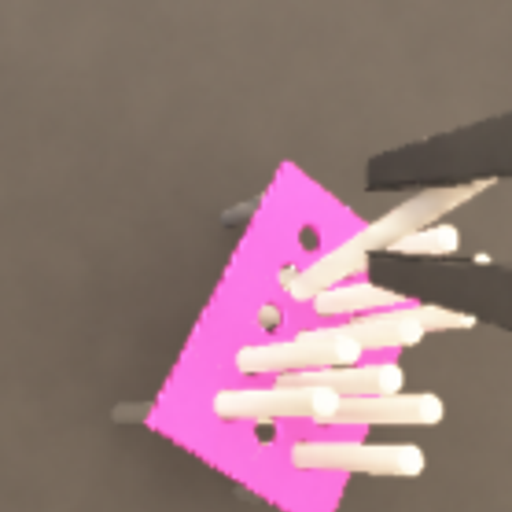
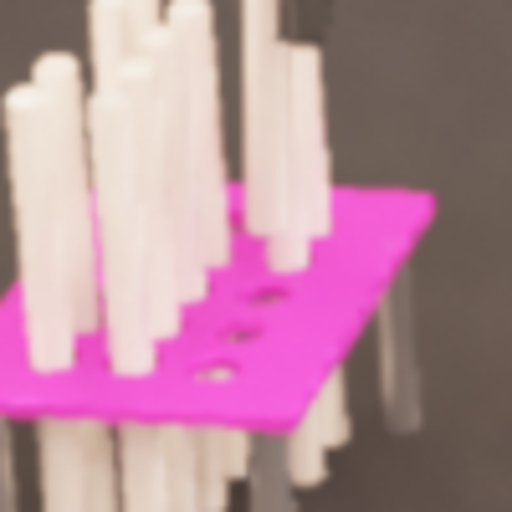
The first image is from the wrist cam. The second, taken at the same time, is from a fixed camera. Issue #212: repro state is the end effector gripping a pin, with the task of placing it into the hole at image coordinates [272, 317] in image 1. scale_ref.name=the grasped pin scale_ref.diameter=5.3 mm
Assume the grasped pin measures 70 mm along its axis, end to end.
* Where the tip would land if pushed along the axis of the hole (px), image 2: (272, 307)
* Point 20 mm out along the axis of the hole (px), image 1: (323, 308)

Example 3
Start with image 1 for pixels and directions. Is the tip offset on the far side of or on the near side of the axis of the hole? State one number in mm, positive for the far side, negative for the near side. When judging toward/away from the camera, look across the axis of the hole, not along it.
1.0
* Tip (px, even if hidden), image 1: (298, 290)
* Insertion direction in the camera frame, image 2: [0.06, 0.96, 0.28]
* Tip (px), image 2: (266, 230)

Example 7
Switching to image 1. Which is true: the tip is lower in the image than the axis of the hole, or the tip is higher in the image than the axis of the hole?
Higher
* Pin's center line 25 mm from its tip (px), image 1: (363, 247)
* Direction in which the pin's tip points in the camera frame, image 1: [-0.47, 0.39, 0.79]
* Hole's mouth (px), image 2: (263, 293)
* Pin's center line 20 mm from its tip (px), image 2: (267, 101)

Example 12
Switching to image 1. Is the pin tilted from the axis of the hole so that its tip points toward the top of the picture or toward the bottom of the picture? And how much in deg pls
12° down

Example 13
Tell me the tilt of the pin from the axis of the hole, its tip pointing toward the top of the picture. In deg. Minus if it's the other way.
-12
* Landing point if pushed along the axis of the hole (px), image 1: (271, 296)
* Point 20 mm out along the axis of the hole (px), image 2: (252, 153)
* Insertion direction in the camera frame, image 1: [-0.51, 0.19, 0.84]
